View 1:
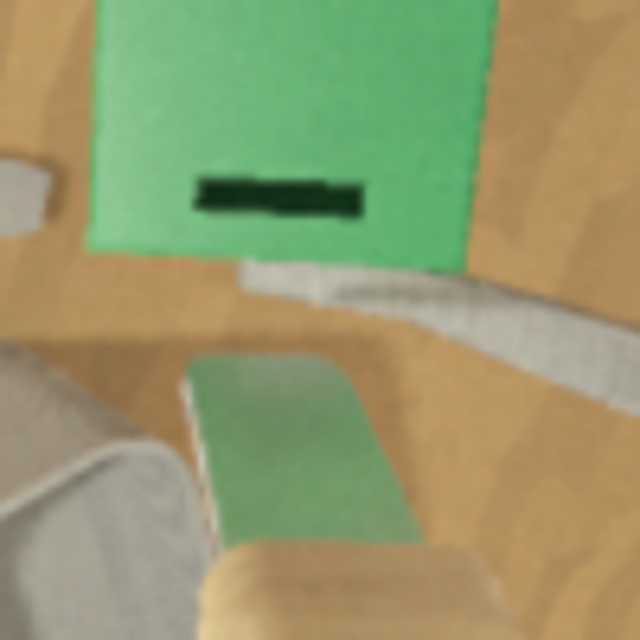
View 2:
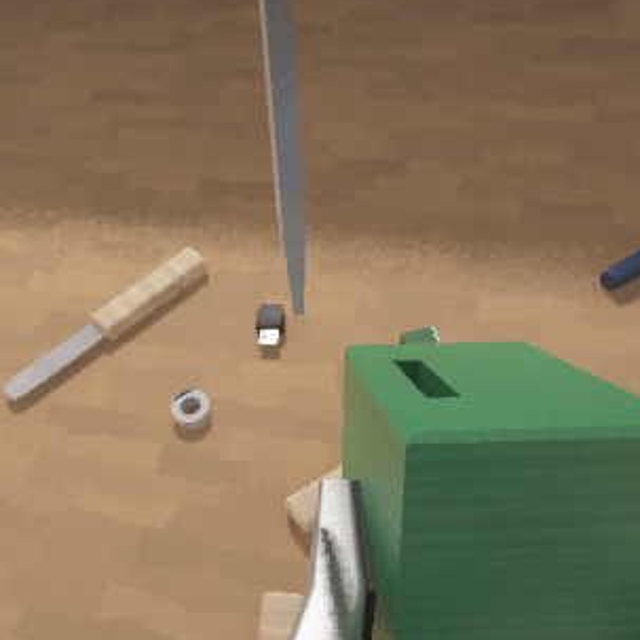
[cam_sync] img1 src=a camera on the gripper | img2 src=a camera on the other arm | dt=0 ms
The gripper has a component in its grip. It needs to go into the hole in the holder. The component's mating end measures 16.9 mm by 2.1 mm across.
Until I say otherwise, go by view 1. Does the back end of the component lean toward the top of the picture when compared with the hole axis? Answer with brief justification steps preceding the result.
Leading end at [257, 359]
50 mm back along its center line: [310, 516]
If it were straight, that would be at [200, 469]
The difference has a component of 44.5 px toward the bottom of the picture
At about 11.69 px/mm, that's 44.5 / 11.69 = 3.8 mm
Its back end leans asin(3.8 / 50) = 4° that way, so its leading end points toward the top of the picture
So: no
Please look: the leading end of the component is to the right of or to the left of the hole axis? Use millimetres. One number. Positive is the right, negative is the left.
-0.4
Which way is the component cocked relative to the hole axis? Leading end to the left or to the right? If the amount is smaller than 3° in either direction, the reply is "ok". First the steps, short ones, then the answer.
Leading end at [257, 359]
50 mm back along its center line: [310, 516]
If it were straight, that would be at [200, 469]
The difference has a component of 111.1 px to the right
At about 11.68 px/mm, that's 111.1 / 11.68 = 9.5 mm
Its back end leans asin(9.5 / 50) = 11° that way, so its leading end points to the left
So: left
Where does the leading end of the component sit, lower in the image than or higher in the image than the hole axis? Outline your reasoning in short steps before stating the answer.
Leading end at [257, 359], hole at [278, 197]
Gap along the axis ≈ 9.7 mm
Pushed straight in, it lands at [266, 343]
Its miss has a component of 146.6 px toward the bottom of the picture
Scale that way ≈ 9.56 px/mm
Offset = 146.6 / 9.56 = 15.3 mm
So: lower
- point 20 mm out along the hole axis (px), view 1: [261, 220]
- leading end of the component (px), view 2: [294, 295]
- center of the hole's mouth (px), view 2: [422, 376]
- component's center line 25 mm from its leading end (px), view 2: [275, 26]
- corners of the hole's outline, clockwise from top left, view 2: [391, 360], [419, 359], [462, 397], [426, 398]
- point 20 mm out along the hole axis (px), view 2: [435, 195]
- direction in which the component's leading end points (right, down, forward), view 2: [0.07, 0.83, 0.55]
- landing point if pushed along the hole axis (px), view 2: [295, 379]
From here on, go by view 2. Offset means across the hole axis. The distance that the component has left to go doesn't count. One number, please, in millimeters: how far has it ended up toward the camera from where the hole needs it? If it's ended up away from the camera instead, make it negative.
+2.4 mm
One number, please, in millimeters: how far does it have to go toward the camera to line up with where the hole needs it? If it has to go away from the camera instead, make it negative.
-2.4 mm
